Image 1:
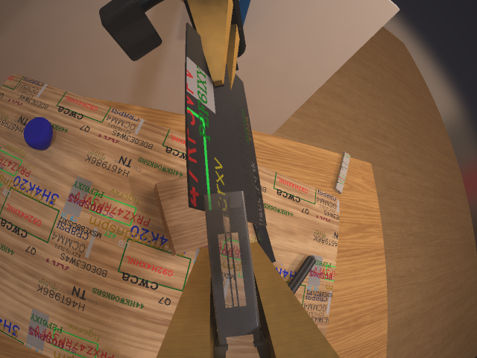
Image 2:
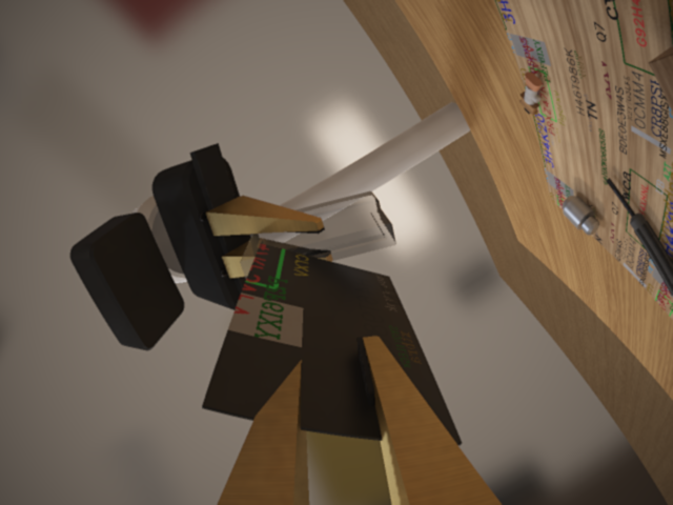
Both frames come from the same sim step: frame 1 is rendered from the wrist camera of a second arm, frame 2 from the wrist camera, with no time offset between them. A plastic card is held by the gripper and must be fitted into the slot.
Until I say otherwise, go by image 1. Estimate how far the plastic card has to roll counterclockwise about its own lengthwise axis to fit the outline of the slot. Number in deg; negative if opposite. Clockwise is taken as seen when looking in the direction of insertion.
30.6
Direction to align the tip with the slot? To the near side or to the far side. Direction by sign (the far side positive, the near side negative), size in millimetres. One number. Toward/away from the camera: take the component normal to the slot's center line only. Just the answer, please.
-3
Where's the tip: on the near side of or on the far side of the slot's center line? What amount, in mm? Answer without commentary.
3 mm to the far side
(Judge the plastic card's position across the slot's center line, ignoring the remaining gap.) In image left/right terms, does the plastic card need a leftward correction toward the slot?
Yes
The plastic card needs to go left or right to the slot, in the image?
Left
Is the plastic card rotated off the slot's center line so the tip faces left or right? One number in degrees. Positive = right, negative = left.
0.4
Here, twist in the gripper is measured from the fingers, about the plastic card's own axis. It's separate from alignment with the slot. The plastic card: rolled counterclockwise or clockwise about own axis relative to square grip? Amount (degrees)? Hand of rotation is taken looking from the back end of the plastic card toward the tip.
21.4 degrees clockwise
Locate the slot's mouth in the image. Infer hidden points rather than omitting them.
[226, 219]
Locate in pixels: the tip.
[237, 219]
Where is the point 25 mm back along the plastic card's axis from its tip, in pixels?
[229, 157]
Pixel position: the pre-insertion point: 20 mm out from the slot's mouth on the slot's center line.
[221, 168]
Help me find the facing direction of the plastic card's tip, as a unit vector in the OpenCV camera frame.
[0.12, 0.93, -0.35]
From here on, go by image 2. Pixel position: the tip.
[326, 261]
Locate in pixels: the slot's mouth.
[317, 253]
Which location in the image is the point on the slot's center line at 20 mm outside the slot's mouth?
[318, 275]
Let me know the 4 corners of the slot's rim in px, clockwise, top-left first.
[253, 267], [382, 234], [383, 238], [254, 271]
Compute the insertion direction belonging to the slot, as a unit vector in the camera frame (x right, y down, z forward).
[-0.07, -0.37, 0.93]
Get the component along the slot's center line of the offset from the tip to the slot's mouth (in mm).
0
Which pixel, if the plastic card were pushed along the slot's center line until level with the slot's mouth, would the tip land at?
[326, 260]
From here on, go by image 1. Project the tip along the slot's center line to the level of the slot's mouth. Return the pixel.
[237, 220]
